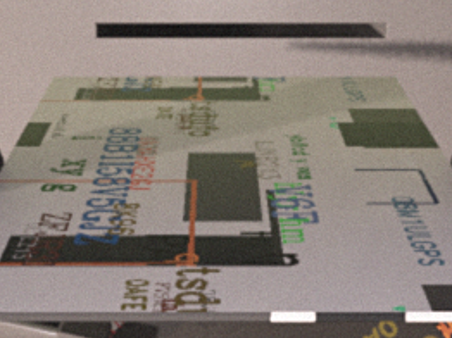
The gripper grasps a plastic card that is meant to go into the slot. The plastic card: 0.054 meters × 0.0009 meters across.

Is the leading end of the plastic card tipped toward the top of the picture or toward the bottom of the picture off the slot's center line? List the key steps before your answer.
Leading end at (224, 79)
50 mm back along its center line: (227, 182)
If it were straight, that would be at (228, 147)
The difference has a component of 35.2 px toward the bottom of the picture
At about 8.87 px/mm, that's 35.2 / 8.87 = 4.0 mm
Its rear end leans asin(4.0 / 50) = 5° that way, so its leading end points toward the top of the picture
=> up
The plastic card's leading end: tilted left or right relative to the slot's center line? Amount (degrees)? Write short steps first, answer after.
Leading end at (224, 79)
50 mm back along its center line: (227, 182)
If it were straight, that would be at (228, 147)
The difference has a component of 0.1 px left
At about 8.63 px/mm, that's 0.1 / 8.63 = 0.0 mm
Its rear end leans asin(0.0 / 50) = 0° that way
=> 0°
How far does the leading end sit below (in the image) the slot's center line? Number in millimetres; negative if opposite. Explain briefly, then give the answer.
Leading end at (224, 79), slot at (241, 30)
Gap along the axis ≈ 39.2 mm
Pushed straight in, it lands at (222, 47)
Its miss has a component of 16.9 px toward the bottom of the picture
Scale that way ≈ 5.68 px/mm
Offset = 16.9 / 5.68 = 3.0 mm
=> 3.0
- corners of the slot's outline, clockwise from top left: (96, 23), (387, 23), (385, 37), (97, 37)
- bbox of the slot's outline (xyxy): [96, 23, 387, 37]
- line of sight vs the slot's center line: 6°
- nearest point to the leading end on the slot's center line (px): (247, 58)
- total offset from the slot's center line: 4.6 mm
